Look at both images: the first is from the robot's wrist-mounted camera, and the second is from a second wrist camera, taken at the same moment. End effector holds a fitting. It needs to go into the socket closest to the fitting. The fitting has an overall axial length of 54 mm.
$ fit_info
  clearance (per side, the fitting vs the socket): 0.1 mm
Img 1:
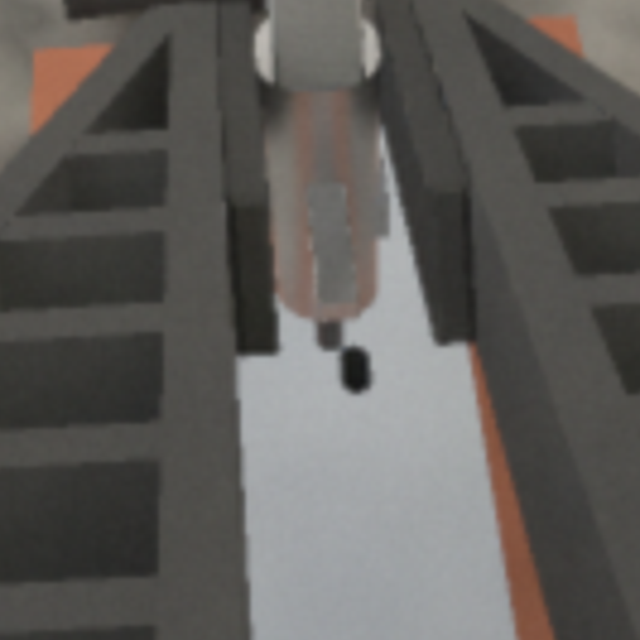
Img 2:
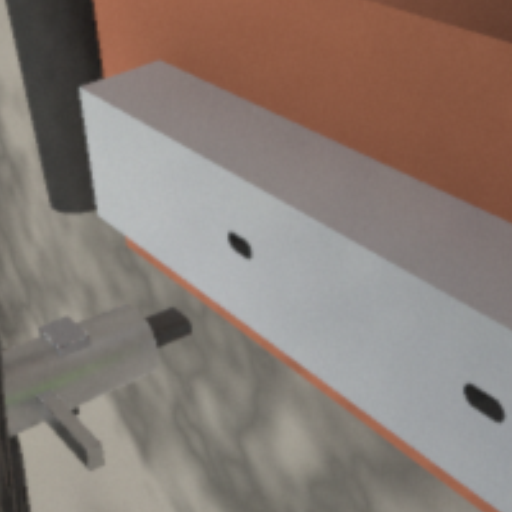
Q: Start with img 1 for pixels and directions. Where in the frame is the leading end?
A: (329, 329)

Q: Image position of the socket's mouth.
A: (355, 369)

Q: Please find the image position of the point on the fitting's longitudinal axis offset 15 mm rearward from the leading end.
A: (322, 179)

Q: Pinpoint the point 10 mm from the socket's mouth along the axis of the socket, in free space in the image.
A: (352, 279)

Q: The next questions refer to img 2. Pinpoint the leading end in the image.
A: (181, 320)

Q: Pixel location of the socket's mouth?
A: (239, 245)

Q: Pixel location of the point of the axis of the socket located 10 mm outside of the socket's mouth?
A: (161, 276)

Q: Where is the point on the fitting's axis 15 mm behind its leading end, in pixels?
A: (52, 373)

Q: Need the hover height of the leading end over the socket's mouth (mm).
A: 11.2

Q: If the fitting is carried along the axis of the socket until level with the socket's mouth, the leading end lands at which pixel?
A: (272, 282)

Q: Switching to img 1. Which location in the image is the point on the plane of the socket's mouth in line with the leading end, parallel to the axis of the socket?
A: (333, 431)

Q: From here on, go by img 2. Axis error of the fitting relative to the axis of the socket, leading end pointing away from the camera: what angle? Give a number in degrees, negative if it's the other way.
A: 0

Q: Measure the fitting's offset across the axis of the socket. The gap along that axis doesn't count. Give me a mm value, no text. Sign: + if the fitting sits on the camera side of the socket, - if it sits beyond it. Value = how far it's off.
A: 3.3

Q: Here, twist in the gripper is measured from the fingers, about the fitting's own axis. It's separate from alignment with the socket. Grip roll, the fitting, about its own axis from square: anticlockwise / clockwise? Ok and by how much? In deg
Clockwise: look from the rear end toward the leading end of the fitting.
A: 0 degrees

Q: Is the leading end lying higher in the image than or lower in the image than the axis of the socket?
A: Lower

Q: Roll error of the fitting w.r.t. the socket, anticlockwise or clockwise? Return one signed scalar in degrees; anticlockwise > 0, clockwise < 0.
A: 0

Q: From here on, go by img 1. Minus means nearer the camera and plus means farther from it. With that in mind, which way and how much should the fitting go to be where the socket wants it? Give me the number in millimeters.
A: +5.7 mm

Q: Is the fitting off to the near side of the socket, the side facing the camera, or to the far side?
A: near
